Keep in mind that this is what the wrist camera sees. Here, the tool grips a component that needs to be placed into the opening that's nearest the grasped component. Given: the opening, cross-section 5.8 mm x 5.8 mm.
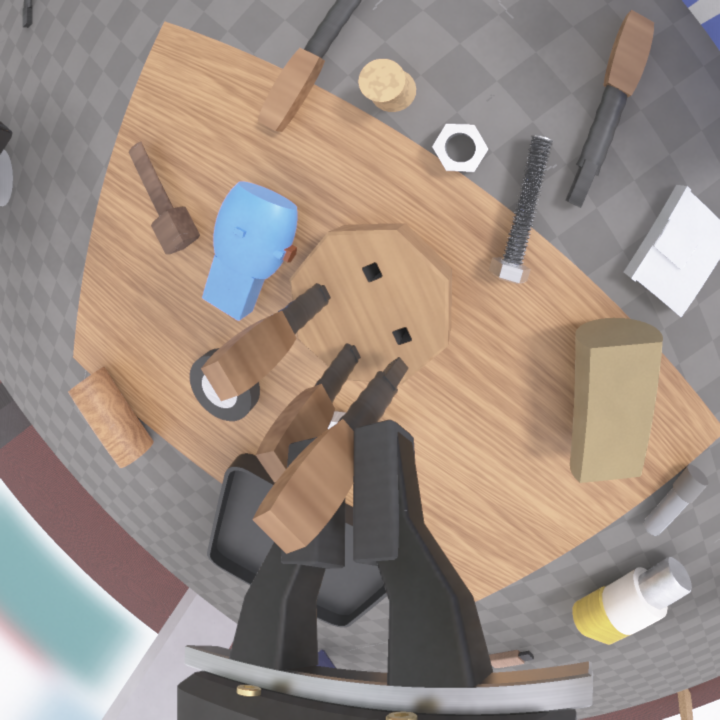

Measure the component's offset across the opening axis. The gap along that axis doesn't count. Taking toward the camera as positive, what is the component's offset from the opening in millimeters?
-5.0 mm
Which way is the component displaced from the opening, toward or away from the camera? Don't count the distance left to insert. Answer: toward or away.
away
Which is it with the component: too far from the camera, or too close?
Too far from the camera, 5.0 mm.
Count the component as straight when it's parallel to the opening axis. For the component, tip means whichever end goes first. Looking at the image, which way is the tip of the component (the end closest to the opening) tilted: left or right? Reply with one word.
right
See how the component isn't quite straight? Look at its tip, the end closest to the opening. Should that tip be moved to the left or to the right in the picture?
Left
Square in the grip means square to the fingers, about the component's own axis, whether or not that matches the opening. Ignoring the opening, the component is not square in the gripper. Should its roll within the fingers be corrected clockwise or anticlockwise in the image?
Clockwise
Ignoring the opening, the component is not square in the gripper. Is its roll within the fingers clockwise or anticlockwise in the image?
Anticlockwise
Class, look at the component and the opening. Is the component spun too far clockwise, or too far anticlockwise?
anticlockwise
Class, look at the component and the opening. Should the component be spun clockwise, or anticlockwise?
clockwise
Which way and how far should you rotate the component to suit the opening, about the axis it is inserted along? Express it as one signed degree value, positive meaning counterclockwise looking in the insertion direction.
-18°
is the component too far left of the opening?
no
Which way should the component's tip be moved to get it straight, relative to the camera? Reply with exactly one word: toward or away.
toward
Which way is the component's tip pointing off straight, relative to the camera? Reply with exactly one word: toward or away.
away
